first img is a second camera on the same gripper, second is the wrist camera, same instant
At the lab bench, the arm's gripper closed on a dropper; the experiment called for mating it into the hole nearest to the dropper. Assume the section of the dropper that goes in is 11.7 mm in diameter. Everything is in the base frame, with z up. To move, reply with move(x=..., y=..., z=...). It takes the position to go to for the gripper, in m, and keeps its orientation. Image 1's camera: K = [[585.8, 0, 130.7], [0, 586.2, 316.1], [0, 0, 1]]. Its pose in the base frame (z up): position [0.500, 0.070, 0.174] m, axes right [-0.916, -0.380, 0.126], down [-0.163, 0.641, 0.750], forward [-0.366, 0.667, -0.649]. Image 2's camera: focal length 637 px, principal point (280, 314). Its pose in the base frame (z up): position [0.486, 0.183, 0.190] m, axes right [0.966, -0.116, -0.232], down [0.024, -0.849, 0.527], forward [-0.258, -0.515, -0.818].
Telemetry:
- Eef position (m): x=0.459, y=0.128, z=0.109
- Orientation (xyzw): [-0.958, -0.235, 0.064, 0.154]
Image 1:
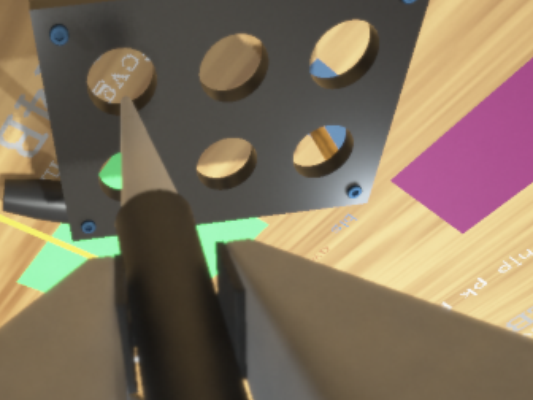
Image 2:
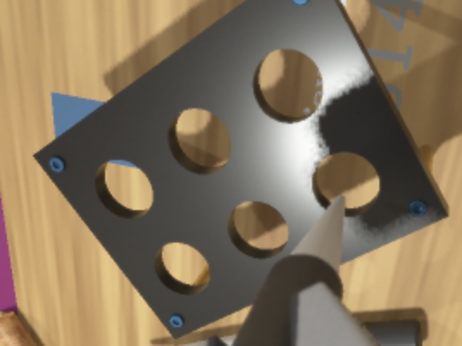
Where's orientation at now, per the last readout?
[-0.958, -0.235, 0.064, 0.154]

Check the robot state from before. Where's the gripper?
x=0.459, y=0.128, z=0.109
